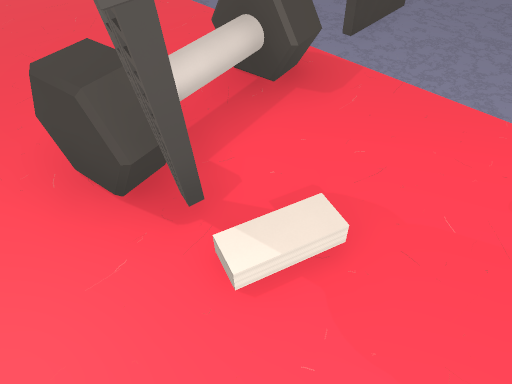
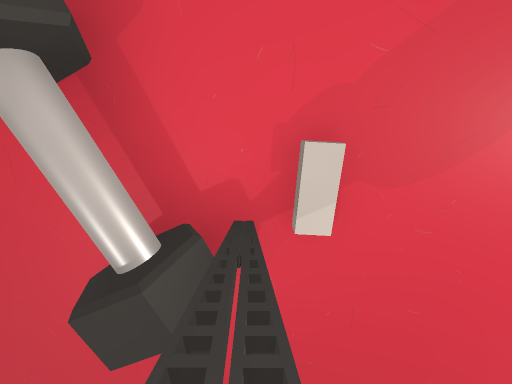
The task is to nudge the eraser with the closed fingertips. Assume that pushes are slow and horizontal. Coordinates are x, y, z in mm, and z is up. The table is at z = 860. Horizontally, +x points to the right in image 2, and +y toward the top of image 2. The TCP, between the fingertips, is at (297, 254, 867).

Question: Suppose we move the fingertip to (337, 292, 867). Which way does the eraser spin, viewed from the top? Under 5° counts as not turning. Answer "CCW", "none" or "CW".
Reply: CW
